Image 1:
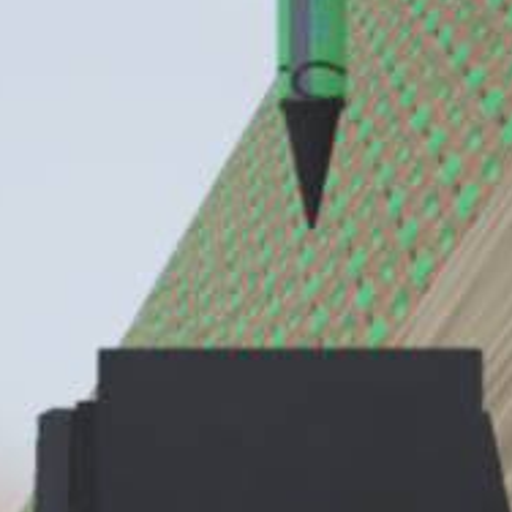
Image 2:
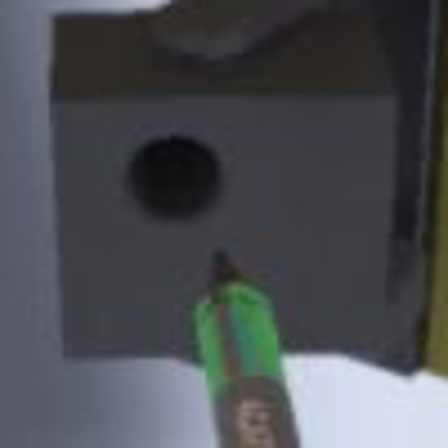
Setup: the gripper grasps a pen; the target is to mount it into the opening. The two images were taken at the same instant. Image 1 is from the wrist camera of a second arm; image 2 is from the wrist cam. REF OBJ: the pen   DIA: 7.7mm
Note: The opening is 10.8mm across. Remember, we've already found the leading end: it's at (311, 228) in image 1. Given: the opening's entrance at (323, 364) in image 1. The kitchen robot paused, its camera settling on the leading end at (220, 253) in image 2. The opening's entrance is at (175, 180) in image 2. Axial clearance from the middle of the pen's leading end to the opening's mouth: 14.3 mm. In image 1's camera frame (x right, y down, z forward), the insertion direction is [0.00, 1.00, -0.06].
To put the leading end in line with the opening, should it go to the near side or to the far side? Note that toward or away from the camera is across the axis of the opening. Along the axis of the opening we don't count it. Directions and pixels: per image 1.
Far side
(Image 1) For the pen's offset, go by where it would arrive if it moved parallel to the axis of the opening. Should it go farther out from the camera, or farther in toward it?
Farther out from the camera, 4.5 mm.
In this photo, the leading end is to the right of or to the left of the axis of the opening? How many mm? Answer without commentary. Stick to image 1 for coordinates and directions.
Left, 1.1 mm
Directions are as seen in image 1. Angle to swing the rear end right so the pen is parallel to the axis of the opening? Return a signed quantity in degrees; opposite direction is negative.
-1.8
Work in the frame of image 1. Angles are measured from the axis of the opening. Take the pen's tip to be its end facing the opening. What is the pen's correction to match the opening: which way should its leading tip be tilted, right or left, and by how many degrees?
Right, 1.8 degrees
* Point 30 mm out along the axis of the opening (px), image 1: (317, 99)
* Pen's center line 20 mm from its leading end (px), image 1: (311, 49)
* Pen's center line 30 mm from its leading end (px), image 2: (249, 396)
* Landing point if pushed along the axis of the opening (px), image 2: (213, 193)
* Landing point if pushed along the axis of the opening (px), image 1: (313, 361)
